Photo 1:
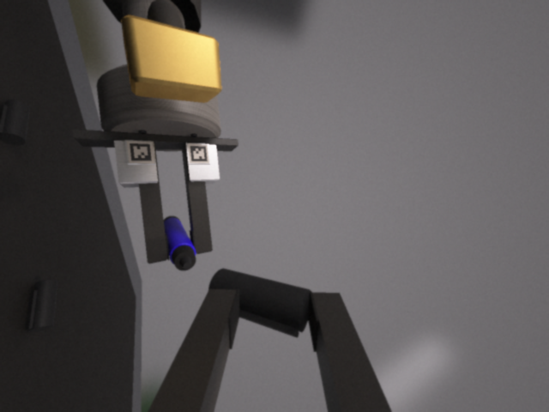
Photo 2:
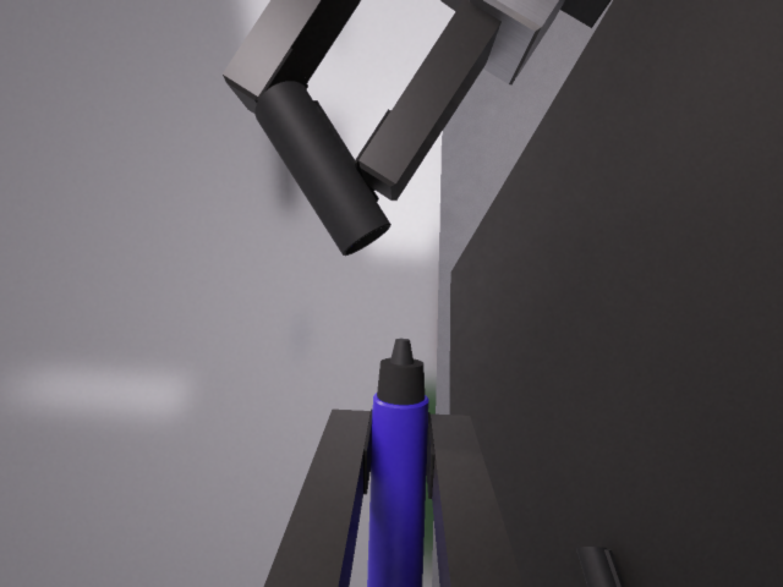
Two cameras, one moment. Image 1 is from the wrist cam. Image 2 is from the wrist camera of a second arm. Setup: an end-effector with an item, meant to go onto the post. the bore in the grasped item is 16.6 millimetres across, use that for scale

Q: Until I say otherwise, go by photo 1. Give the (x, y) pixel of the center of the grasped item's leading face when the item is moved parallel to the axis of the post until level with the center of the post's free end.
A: (206, 262)
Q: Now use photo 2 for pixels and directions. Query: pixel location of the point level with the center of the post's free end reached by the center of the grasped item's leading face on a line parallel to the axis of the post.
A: (364, 337)
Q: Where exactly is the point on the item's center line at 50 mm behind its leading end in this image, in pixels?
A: (283, 107)
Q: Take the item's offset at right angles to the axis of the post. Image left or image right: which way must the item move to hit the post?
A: Image right
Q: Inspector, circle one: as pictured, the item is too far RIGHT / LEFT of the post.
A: Left
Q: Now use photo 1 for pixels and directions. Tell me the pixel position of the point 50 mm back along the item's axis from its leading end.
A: (304, 309)
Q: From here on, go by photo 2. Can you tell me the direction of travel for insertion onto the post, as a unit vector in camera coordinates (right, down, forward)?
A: [-0.03, 1.00, 0.01]
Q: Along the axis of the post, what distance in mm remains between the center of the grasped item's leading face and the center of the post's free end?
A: 31 mm
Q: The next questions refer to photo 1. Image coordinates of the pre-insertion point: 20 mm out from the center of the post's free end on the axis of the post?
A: (192, 280)
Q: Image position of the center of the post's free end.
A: (187, 265)
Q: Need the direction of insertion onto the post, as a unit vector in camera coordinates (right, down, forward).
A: [-0.50, -0.19, 0.84]
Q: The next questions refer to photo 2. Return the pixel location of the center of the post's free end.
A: (402, 339)
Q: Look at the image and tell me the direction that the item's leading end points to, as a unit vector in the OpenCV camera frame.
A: [0.53, 0.84, 0.02]
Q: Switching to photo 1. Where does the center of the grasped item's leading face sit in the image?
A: (219, 285)
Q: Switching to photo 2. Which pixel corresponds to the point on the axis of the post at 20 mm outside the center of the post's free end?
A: (404, 277)
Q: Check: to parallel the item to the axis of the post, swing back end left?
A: No
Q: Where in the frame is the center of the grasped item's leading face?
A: (367, 240)
